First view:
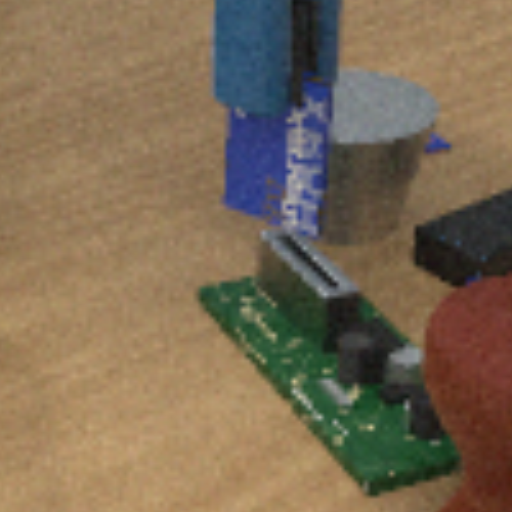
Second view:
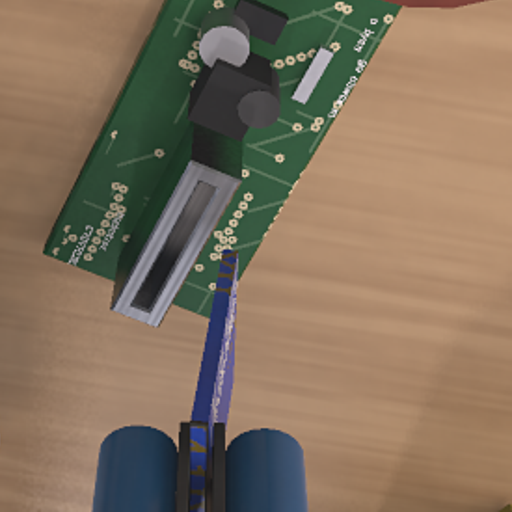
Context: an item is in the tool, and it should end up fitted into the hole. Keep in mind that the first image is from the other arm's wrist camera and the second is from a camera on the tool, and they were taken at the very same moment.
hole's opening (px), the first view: (308,258)
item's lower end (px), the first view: (272,221)
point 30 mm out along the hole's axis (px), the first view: (314,126)
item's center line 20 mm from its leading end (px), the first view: (277,126)
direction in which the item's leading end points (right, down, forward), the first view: [-0.03, 0.92, 0.40]
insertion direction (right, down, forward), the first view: [0.01, 0.87, 0.49]
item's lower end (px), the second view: (228,316)
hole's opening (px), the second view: (173,249)
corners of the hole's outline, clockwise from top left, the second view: (200,182), (216,189), (148,311), (132,305)
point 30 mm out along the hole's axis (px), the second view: (159,390)
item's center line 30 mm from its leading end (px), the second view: (199,485)
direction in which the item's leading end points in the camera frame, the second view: [0.13, -0.49, 0.86]
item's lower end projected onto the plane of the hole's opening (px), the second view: (229,268)
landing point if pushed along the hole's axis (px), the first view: (270,268)

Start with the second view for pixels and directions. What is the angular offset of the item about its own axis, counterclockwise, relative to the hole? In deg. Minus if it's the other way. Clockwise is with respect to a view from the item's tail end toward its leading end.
23.7

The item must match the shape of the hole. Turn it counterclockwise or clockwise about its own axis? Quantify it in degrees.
clockwise, 23.7 degrees

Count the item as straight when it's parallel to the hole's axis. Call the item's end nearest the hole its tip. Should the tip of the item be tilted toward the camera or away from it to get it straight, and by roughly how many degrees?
Away from the camera, 2.7°

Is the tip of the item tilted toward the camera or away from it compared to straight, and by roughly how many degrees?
Toward the camera, 2.7°

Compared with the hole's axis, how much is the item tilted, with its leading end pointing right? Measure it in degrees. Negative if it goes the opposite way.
5.4

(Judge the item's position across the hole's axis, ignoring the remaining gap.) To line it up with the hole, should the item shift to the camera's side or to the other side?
the camera's side

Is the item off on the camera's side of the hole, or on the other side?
the other side

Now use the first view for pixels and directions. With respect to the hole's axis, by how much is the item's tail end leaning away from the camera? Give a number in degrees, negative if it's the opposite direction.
5.9

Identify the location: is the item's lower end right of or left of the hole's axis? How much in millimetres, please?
left, 7.7 mm

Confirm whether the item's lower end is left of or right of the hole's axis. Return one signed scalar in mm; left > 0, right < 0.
7.7
